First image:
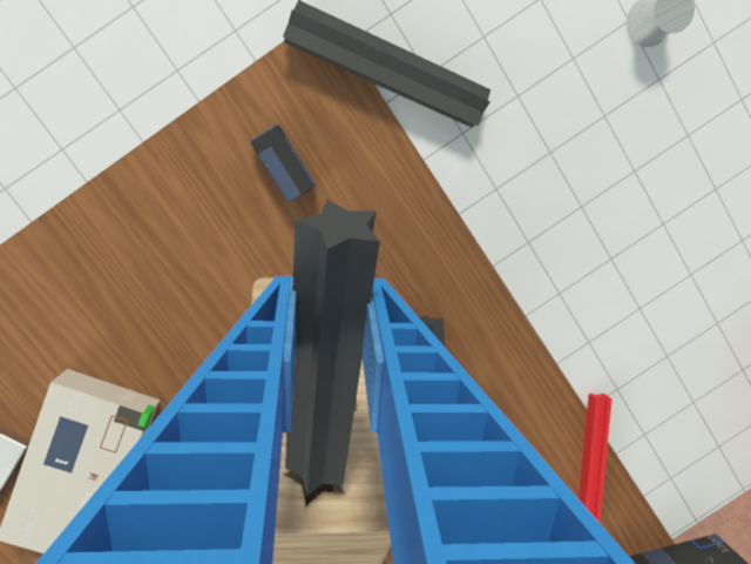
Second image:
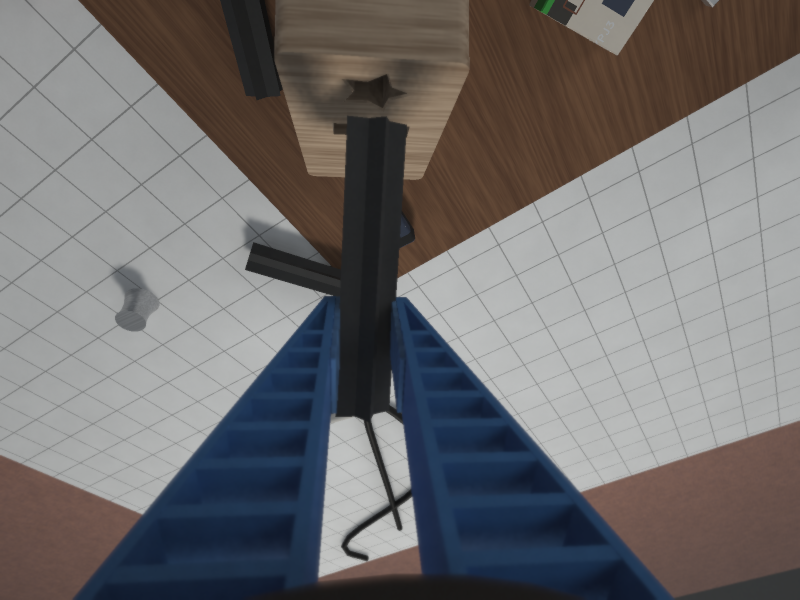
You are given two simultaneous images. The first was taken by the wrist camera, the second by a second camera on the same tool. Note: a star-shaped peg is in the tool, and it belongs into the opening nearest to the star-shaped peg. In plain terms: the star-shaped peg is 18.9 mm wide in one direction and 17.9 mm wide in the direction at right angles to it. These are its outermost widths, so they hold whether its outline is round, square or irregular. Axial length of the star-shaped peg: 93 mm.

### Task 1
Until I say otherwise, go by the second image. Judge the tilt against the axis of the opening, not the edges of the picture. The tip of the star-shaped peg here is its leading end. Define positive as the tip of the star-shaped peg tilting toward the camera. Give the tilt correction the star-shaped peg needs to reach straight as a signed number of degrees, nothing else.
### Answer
-14
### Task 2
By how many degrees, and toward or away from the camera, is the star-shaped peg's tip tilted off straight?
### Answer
14 degrees, toward the camera.
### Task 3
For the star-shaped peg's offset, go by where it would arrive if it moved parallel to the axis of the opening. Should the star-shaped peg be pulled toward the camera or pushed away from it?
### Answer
pushed
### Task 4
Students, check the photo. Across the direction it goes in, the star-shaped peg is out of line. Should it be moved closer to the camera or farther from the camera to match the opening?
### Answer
Farther
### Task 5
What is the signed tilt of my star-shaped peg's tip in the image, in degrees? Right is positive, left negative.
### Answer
3°
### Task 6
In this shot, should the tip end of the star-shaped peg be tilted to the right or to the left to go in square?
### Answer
It should be tilted to the left.
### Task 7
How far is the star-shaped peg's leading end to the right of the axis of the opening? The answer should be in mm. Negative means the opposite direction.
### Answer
0.2
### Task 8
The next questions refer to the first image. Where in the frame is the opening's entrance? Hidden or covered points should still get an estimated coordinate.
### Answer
[317, 473]
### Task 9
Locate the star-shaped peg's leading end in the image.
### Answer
[317, 468]
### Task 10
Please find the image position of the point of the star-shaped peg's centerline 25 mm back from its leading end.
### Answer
[321, 418]
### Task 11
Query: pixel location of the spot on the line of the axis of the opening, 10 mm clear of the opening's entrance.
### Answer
[317, 463]
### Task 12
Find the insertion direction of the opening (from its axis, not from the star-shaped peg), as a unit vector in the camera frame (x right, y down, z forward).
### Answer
[-0.10, 0.58, 0.81]
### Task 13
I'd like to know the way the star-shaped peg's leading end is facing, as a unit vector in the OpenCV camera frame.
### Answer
[-0.12, 0.77, 0.63]
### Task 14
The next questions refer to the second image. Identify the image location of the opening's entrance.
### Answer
[373, 93]
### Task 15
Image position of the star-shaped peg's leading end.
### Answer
[374, 121]
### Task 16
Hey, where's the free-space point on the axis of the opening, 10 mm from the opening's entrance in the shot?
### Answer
[373, 124]
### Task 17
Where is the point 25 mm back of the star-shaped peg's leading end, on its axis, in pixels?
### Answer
[370, 206]
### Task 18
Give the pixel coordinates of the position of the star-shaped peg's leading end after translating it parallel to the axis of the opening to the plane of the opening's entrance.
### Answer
[374, 90]
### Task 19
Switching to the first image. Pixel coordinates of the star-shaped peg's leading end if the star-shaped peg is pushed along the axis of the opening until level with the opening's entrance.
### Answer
[316, 478]
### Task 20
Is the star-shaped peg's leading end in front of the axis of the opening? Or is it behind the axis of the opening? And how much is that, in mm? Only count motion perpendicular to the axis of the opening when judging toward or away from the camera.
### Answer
in front, 1.7 mm
